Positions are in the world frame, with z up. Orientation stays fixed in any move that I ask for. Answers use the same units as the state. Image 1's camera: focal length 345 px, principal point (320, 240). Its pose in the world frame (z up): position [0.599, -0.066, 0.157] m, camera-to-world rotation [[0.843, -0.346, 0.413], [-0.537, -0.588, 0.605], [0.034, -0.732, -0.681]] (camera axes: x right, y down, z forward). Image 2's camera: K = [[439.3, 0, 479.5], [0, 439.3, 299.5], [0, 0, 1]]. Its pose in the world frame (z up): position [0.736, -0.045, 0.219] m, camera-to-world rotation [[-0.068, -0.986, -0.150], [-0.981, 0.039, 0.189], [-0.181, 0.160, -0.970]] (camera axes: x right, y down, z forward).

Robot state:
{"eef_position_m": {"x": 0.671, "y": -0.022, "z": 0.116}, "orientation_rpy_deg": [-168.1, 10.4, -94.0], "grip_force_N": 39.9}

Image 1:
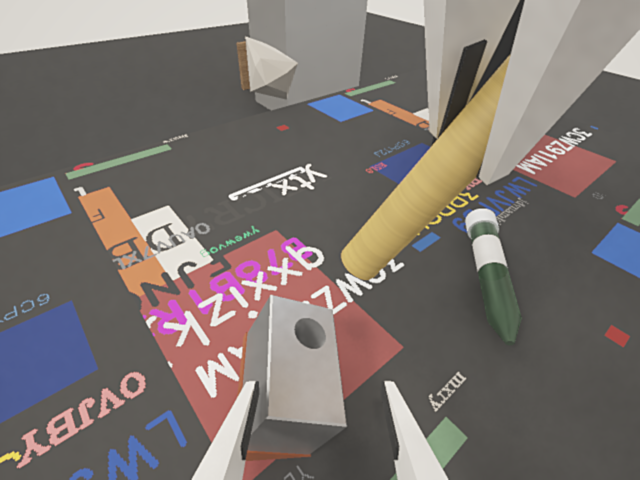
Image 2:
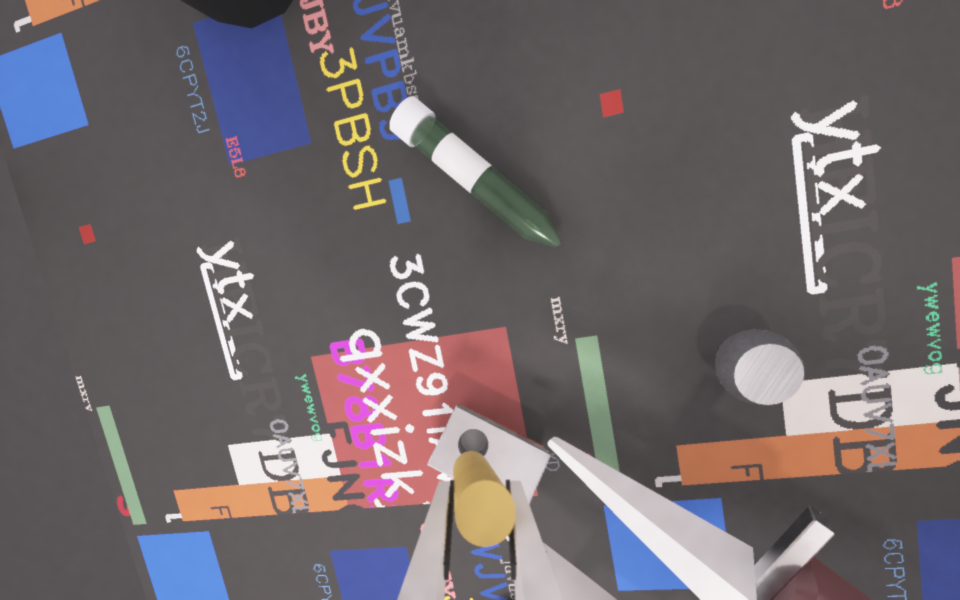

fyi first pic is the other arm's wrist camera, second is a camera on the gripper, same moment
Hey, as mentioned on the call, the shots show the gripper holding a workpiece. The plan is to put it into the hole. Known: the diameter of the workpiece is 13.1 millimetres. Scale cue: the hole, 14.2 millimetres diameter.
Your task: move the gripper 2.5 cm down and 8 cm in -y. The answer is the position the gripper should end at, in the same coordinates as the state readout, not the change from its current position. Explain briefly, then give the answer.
Now at {"x": 0.671, "y": -0.022, "z": 0.116}
Move by {"x": 0.000, "y": -0.080, "z": -0.025}
x: 0.671 + 0.000 = 0.671
y: -0.022 - 0.080 = -0.102
z: 0.116 - 0.025 = 0.091
Answer: {"x": 0.671, "y": -0.102, "z": 0.091}

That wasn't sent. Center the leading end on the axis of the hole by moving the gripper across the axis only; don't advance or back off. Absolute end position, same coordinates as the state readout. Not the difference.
{"x": 0.675, "y": -0.022, "z": 0.114}

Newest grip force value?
39.9 N
